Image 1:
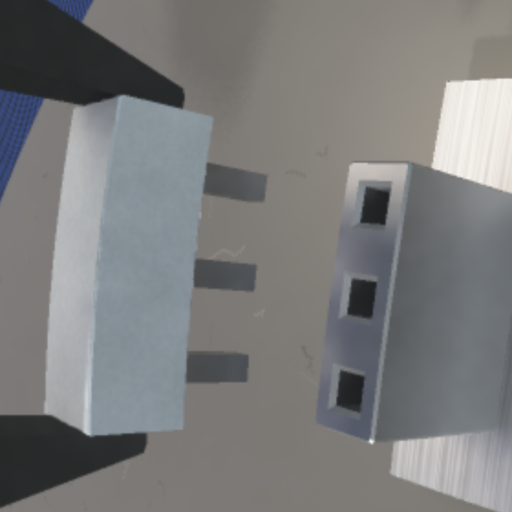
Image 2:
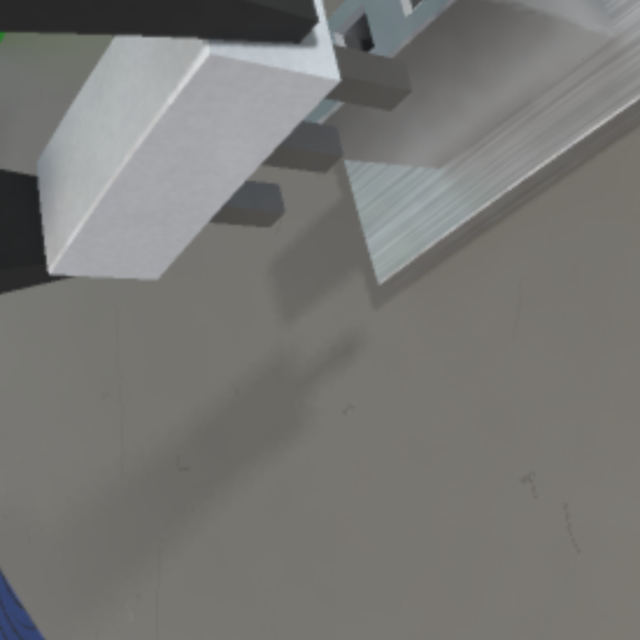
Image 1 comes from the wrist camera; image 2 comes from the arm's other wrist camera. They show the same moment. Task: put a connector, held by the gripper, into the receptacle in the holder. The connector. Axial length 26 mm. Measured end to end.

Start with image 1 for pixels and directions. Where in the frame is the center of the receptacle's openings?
[357, 298]
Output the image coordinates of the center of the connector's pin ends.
[247, 277]
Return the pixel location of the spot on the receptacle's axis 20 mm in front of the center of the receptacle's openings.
[228, 285]
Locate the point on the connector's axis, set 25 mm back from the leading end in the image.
[82, 262]
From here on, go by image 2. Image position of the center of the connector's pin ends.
[330, 149]
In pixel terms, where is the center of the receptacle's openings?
[353, 39]
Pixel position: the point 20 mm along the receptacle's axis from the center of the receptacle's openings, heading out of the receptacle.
[204, 10]
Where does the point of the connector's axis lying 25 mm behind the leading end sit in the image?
[116, 117]
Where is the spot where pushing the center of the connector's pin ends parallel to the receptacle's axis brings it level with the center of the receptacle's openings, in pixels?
[380, 154]
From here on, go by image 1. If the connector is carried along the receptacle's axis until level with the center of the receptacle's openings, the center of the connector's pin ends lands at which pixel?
[286, 281]
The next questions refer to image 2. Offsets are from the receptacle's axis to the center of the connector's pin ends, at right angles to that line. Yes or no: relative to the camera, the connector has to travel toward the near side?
No
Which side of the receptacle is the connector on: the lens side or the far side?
the lens side
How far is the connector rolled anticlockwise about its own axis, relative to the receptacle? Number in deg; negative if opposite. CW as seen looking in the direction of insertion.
2.2
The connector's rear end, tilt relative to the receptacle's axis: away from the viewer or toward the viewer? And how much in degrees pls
Away, 0.6°
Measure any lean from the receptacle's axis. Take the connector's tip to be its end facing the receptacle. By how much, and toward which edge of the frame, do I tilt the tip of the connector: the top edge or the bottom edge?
2.1° toward the top edge
